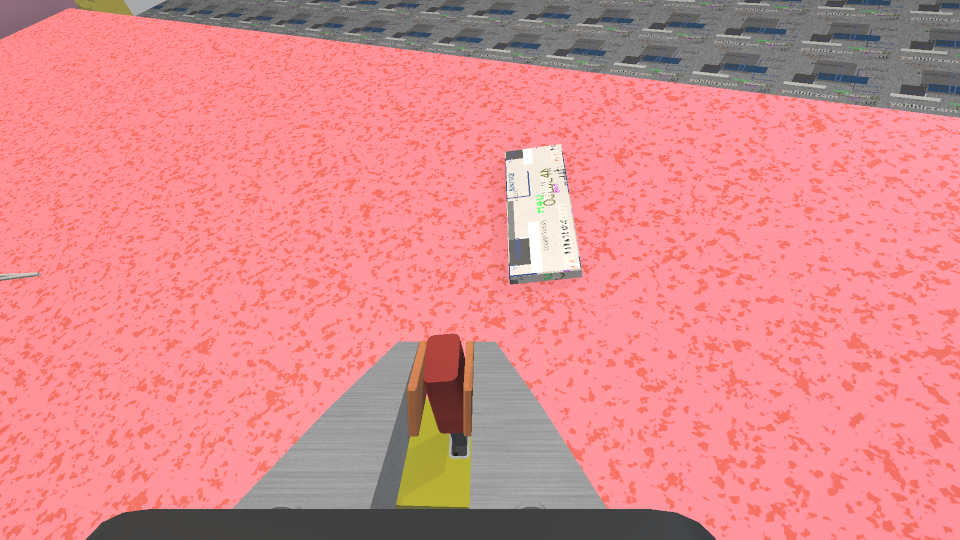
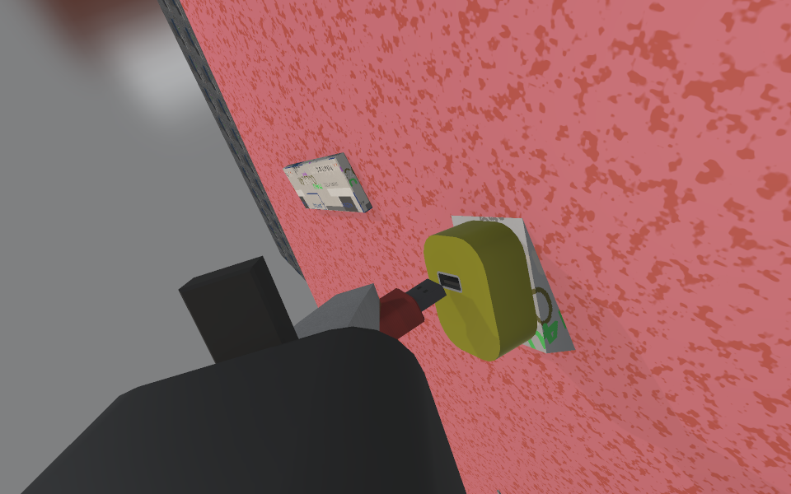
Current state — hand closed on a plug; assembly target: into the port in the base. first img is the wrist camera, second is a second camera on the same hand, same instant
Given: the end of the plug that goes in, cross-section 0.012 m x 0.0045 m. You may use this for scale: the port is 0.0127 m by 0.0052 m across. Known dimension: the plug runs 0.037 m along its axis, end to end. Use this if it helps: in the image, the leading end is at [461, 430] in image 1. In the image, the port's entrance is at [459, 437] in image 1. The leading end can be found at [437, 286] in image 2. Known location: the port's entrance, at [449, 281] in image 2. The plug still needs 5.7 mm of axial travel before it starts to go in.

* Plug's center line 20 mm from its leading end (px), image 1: [451, 393]
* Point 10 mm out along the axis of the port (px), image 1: [461, 424]
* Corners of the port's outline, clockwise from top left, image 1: [452, 420], [467, 420], [466, 456], [451, 455]
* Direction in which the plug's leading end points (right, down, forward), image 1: [0.13, 0.77, 0.63]
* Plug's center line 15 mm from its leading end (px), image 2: [404, 307]
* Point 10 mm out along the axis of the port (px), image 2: [428, 291]
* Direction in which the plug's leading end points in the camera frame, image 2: [0.83, -0.50, 0.26]
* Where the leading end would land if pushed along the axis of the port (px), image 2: [449, 281]
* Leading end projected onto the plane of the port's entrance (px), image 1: [460, 437]
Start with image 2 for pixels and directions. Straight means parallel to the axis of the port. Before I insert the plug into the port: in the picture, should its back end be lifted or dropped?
Lifted
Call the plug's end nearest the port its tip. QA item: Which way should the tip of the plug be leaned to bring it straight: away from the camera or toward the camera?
The tip should be leaned 12° away from the camera.
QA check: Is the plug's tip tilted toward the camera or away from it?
The tip is tilted 12° toward the camera.
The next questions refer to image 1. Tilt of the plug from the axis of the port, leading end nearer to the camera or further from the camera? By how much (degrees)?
7° nearer
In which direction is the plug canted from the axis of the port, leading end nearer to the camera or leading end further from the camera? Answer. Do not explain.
Nearer
